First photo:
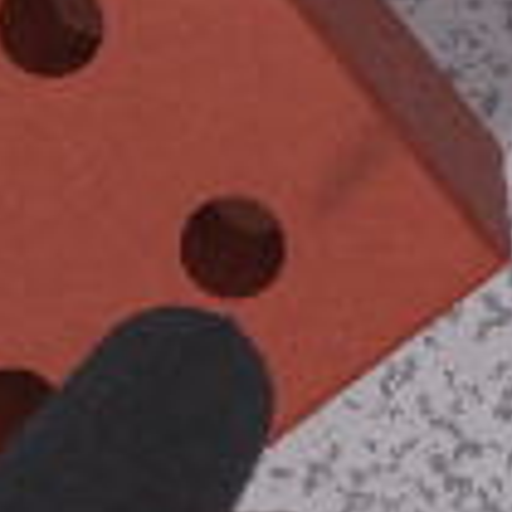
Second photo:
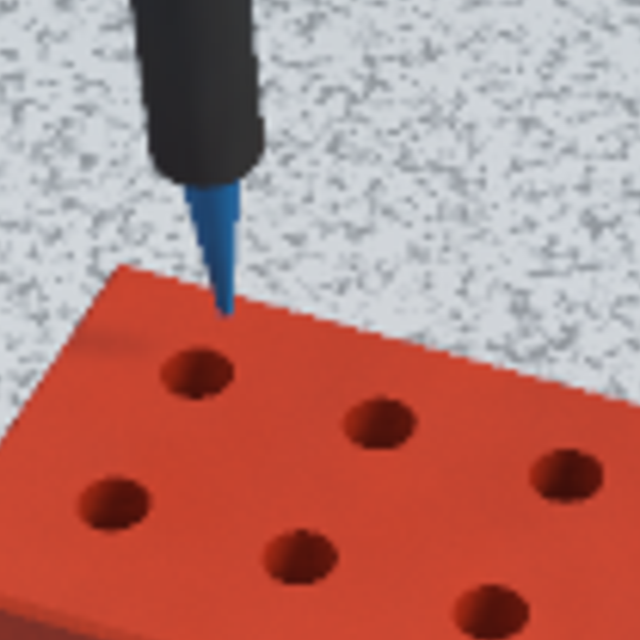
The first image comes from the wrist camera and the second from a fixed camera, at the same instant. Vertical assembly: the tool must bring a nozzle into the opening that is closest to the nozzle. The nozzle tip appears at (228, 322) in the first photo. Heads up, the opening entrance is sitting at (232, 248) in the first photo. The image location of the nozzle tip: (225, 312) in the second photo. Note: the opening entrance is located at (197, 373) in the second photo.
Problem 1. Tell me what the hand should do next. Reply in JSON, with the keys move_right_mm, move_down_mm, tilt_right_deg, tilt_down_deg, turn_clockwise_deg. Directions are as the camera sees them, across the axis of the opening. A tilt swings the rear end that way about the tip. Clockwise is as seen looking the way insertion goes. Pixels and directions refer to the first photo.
{"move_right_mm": -0.3, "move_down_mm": -4.1, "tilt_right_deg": 2, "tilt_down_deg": 3, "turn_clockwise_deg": 0}
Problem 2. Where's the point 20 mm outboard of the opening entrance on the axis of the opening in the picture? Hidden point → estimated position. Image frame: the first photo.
(205, 312)
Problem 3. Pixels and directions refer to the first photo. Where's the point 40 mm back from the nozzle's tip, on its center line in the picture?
(138, 460)
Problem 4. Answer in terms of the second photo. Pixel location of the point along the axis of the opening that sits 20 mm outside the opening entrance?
(188, 239)
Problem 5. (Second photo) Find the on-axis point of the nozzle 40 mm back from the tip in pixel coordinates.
(195, 46)
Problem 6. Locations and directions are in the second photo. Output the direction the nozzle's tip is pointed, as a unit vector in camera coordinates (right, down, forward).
[0.06, 0.65, 0.76]
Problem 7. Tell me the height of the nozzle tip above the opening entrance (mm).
7 mm
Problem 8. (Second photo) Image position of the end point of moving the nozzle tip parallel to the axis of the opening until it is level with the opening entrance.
(228, 358)
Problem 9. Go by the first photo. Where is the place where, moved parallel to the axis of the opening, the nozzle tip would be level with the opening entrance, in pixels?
(237, 299)
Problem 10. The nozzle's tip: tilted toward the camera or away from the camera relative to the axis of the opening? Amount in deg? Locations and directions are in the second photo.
Away, 3 degrees
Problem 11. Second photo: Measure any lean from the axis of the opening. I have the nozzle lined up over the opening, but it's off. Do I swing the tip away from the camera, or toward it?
Toward the camera.
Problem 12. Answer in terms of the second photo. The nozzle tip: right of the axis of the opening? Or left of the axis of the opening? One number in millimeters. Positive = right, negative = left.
4
